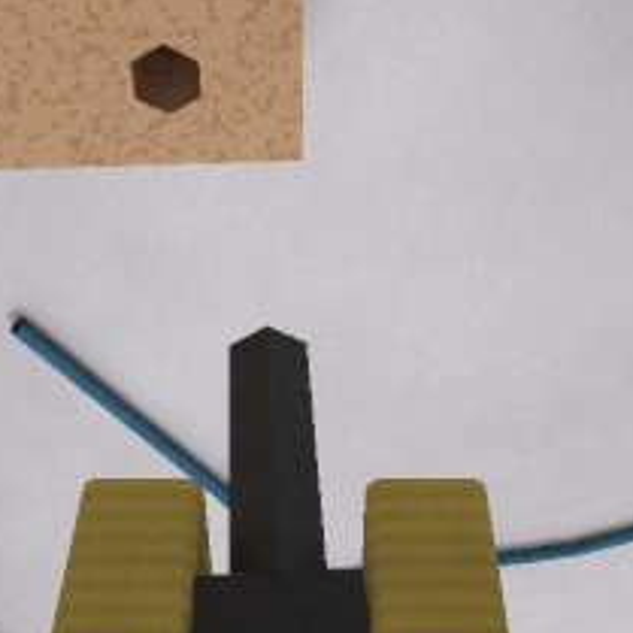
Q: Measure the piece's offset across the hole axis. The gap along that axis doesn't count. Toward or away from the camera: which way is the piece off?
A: Away from the camera
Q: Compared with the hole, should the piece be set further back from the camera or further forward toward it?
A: Further forward
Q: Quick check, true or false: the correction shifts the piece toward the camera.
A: True
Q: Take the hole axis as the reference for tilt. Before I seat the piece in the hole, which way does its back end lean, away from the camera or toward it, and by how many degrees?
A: Toward the camera, by 8 degrees.
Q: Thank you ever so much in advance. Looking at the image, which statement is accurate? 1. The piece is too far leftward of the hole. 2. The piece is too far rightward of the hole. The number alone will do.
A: 2
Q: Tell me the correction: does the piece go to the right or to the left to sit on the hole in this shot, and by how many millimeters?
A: To the left, 10.6 millimeters
